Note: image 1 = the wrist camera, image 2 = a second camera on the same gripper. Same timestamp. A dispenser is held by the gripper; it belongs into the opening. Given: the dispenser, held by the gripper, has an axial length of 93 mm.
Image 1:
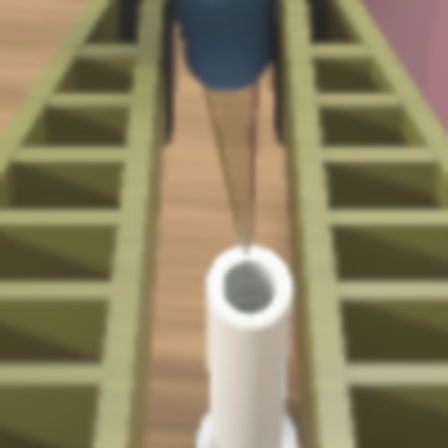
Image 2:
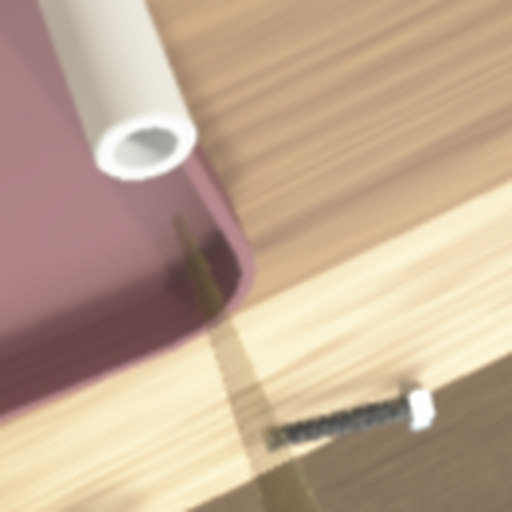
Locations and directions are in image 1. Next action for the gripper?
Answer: Tilt the dispenser's back end 2° to the right and 5° further from the camera, pivoting on its tip. Then push it straight in.
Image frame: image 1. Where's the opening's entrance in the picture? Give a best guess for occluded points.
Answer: (249, 286)
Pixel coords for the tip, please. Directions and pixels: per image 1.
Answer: (246, 252)
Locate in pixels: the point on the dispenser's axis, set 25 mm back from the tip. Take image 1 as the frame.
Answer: (238, 170)
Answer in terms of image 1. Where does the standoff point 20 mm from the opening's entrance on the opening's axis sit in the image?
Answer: (250, 213)
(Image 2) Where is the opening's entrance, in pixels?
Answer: (146, 148)
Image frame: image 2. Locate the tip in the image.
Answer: (177, 217)
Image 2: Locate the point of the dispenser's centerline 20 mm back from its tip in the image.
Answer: (239, 376)
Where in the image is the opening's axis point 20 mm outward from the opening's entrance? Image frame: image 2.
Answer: (206, 310)
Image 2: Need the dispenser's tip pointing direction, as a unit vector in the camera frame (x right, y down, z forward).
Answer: [-0.40, -0.80, 0.44]
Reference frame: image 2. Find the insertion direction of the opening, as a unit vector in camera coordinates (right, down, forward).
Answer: [-0.39, -0.84, 0.37]
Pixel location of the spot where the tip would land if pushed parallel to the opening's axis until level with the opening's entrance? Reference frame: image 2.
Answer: (151, 148)
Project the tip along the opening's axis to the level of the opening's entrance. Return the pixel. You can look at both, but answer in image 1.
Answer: (246, 283)
